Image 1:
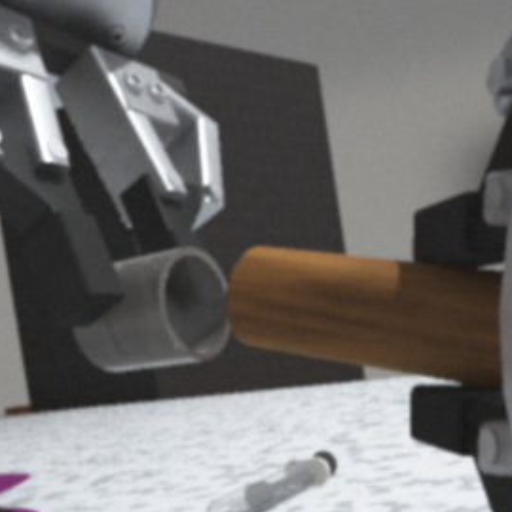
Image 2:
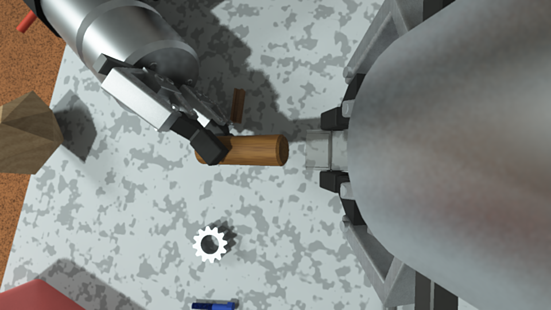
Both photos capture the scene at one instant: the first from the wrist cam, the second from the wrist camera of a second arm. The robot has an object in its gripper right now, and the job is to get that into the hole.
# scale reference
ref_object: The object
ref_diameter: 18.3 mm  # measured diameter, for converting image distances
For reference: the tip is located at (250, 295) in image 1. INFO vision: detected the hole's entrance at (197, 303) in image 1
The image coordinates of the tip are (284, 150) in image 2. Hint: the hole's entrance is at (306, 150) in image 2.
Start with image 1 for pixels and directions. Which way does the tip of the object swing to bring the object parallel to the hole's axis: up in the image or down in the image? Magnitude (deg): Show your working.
Tip at (250, 295)
30 mm back along its center line: (399, 316)
If it were straight, that would be at (399, 269)
The difference has a component of 46.4 px down in the image
At about 6.08 px/mm, that's 46.4 / 6.08 = 7.6 mm
Its tail end leans asin(7.6 / 30) = 15° that way, so its tip points up in the image
So: down, 15°
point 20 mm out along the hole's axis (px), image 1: (283, 288)
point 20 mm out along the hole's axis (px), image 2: (271, 149)
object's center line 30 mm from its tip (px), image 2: (239, 150)
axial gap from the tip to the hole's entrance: 12.5 mm
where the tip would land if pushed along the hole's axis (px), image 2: (306, 150)
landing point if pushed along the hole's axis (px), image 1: (198, 304)
